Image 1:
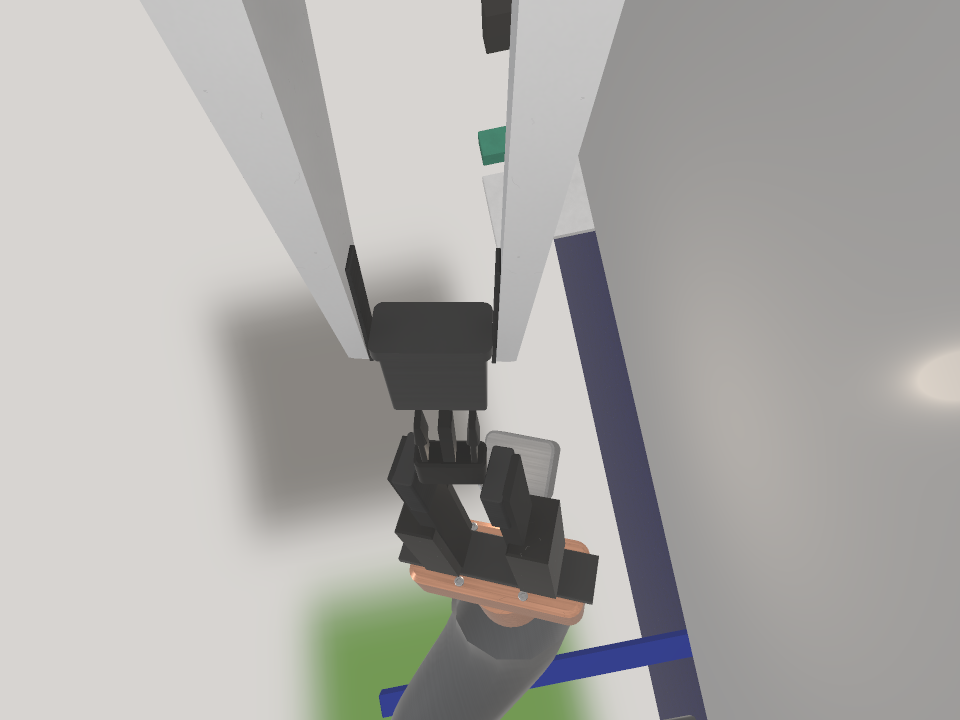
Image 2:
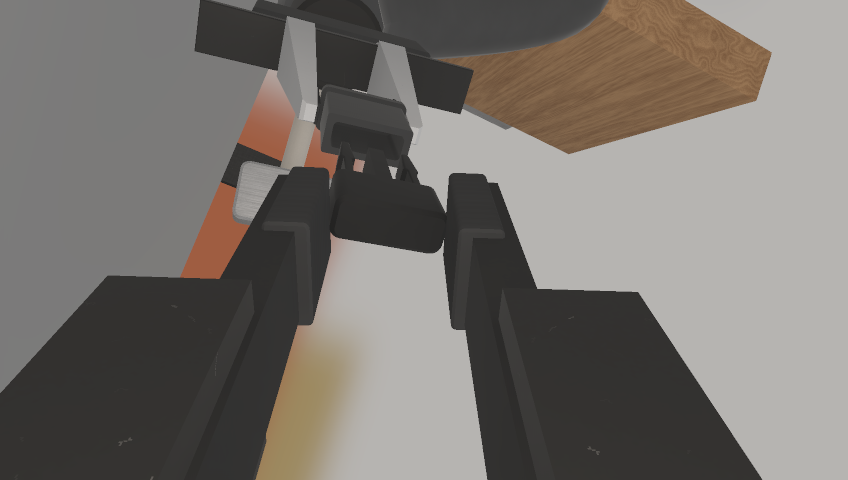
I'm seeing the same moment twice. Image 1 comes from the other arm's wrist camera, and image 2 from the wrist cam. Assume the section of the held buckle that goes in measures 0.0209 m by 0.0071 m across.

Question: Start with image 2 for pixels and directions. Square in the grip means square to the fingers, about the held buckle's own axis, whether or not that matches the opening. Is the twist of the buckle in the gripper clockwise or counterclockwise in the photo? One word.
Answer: clockwise
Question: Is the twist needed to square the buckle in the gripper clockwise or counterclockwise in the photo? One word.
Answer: counterclockwise
